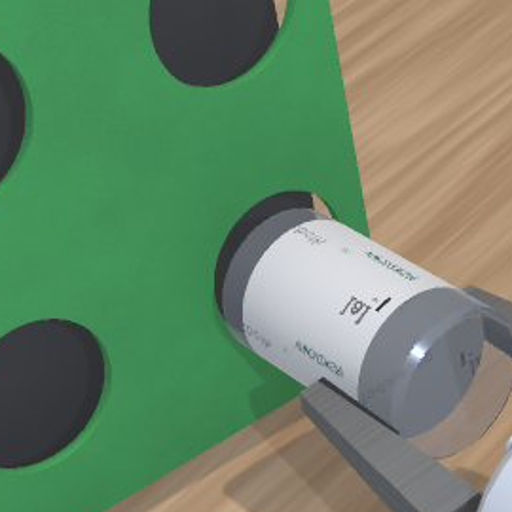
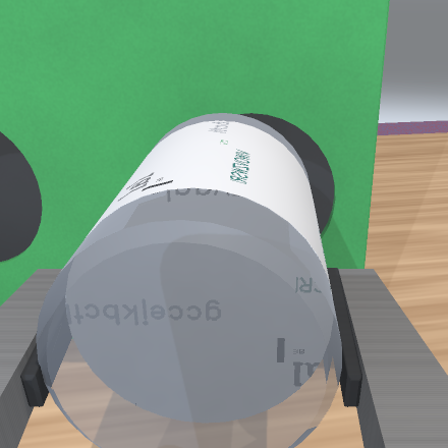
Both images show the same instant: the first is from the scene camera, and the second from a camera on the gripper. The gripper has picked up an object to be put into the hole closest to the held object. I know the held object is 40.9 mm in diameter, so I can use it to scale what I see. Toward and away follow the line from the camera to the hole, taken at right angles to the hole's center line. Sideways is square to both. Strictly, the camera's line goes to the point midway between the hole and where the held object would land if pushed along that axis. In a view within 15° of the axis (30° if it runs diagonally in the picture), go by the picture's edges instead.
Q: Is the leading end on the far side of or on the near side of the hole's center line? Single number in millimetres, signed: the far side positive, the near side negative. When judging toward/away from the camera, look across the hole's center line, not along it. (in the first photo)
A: -6

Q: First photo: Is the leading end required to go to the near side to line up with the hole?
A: no

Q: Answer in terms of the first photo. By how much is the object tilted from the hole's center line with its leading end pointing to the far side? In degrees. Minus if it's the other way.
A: -1
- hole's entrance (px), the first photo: [280, 265]
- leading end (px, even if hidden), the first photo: [281, 278]
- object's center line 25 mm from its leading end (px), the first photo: [340, 313]
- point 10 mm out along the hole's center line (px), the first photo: [301, 278]
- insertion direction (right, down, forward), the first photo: [-0.66, -0.42, 0.62]
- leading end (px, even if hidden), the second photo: [225, 198]
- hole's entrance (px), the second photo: [251, 198]
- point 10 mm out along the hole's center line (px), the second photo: [249, 211]
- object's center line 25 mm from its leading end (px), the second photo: [217, 237]
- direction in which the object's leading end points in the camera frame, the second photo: [0.03, -0.45, 0.89]
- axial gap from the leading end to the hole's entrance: 10 mm
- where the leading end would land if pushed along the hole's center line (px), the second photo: [228, 186]
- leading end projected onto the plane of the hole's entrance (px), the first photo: [260, 265]

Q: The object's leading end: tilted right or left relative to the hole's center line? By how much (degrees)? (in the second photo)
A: 1 degree left
